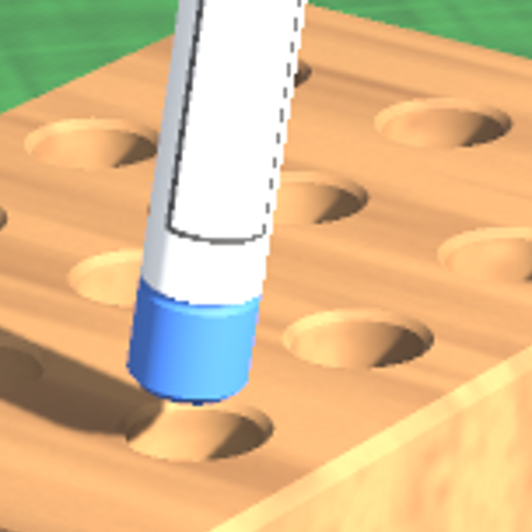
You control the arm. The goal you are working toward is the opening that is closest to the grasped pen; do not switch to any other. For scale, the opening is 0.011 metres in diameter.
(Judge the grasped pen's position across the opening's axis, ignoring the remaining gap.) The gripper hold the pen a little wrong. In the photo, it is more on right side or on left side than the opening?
Left side

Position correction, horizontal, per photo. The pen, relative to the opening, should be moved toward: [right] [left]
Right

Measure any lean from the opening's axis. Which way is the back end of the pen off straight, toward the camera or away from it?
Toward the camera, by 3°.

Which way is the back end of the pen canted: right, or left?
It's canted right.

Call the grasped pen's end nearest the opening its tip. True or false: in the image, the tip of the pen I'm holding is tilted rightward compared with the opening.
False

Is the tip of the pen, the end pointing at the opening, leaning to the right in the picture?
No

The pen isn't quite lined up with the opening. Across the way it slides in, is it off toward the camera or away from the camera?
toward
